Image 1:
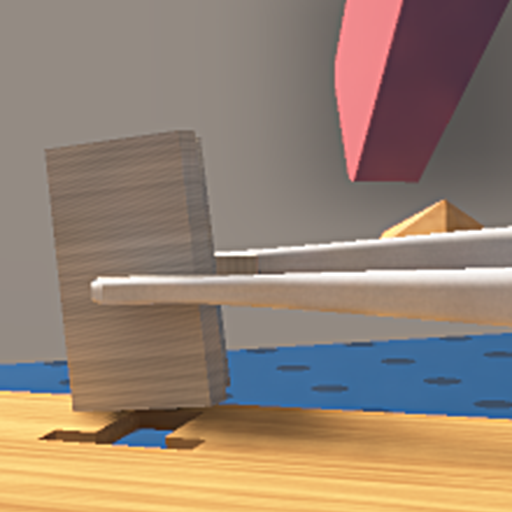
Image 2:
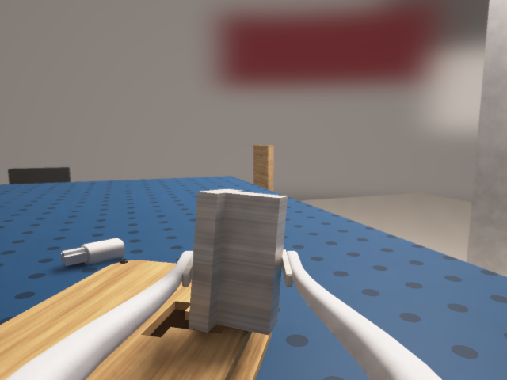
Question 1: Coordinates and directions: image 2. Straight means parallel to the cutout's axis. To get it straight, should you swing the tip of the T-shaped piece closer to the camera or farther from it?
farther
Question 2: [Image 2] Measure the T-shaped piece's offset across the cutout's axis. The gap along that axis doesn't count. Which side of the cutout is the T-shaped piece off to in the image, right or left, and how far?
Right, 17 mm
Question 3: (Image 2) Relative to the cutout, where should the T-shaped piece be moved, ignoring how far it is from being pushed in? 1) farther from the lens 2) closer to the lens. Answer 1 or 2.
1
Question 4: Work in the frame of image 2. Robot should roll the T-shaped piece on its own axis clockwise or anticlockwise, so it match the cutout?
anticlockwise
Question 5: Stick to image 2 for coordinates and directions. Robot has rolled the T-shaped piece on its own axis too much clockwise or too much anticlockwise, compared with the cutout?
clockwise
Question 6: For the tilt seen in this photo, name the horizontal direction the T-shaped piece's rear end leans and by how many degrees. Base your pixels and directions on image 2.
Right, 5°
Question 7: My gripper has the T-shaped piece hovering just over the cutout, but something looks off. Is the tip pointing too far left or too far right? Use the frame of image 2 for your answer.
Too far left.
